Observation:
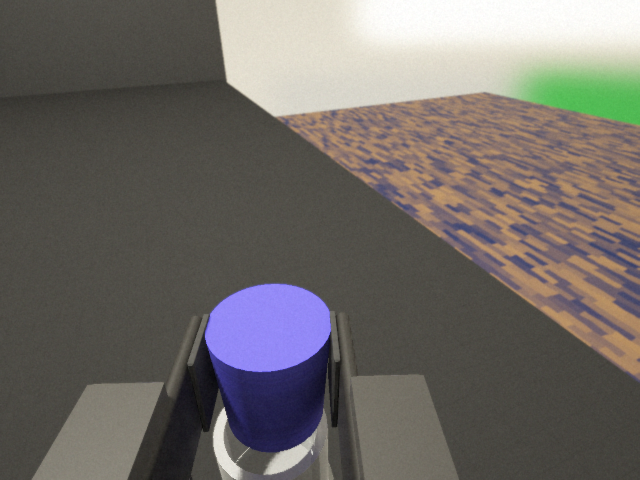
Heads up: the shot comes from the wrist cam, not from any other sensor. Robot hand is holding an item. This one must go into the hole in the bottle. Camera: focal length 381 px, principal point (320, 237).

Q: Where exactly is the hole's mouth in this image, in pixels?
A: (270, 426)

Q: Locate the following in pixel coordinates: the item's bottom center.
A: (276, 405)

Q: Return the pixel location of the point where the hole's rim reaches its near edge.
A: (277, 473)

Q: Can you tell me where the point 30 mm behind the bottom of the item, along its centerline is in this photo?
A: (269, 324)

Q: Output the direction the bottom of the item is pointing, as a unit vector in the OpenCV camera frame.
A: [-0.01, 0.87, 0.50]

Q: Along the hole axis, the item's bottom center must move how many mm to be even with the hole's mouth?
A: 15.7 mm

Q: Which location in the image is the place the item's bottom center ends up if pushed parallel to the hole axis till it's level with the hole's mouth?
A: (280, 439)

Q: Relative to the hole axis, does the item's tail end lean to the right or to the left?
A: Right

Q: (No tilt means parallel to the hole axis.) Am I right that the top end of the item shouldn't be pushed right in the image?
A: Yes

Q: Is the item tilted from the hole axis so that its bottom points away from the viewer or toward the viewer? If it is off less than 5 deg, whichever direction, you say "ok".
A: ok

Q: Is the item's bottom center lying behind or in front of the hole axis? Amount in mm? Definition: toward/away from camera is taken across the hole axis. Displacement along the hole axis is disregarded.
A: In front, 4.9 mm

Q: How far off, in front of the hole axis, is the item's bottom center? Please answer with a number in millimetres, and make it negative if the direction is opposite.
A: +4.9
